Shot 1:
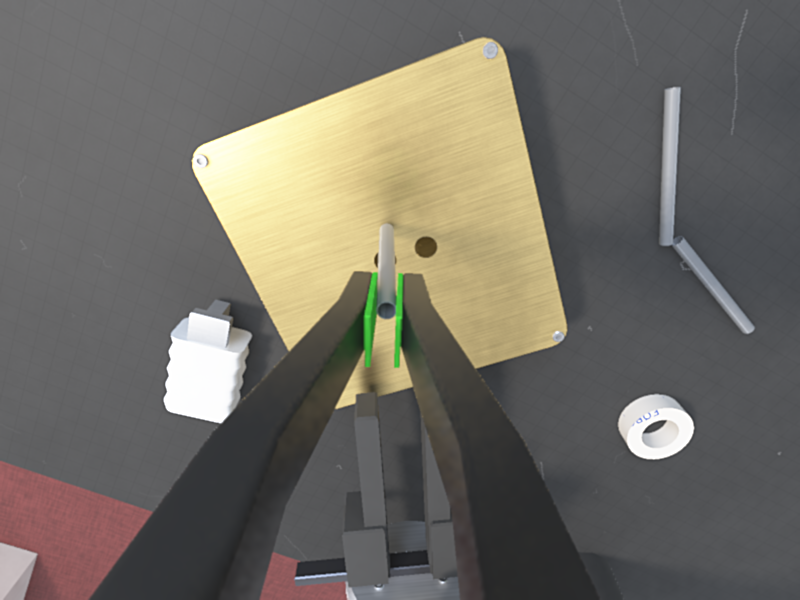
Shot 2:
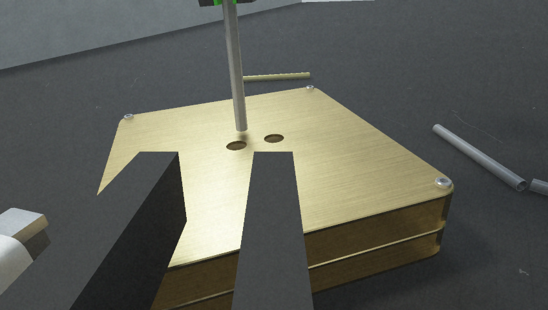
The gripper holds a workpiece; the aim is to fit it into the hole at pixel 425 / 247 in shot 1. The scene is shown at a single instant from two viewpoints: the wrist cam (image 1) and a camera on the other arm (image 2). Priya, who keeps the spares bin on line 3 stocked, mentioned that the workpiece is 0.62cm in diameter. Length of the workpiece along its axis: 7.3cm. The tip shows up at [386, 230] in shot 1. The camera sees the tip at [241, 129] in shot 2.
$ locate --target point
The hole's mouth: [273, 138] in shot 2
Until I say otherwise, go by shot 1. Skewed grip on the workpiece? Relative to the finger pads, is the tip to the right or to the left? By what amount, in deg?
left, 2 degrees
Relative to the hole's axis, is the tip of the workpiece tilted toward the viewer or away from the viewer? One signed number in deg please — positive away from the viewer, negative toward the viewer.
-2
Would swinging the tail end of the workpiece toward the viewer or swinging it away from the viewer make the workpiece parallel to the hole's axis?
toward
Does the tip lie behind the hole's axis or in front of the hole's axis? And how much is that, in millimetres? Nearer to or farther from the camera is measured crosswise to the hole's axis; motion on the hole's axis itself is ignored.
in front, 9.0 mm
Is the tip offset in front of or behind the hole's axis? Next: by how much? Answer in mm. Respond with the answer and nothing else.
in front, 9.0 mm
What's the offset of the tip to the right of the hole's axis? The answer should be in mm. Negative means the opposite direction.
-16.9
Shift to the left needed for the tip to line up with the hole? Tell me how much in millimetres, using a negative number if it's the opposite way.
-16.9
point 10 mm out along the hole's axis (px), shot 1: [427, 255]
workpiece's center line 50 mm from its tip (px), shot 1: [386, 278]
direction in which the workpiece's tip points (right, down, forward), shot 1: [-0.03, -0.46, 0.89]
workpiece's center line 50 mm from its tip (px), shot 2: [231, 29]
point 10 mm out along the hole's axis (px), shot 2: [272, 120]
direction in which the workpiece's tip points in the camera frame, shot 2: [0.04, 0.86, 0.51]
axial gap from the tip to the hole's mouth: 2.1 mm
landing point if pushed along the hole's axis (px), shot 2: [242, 132]
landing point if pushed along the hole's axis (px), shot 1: [386, 229]
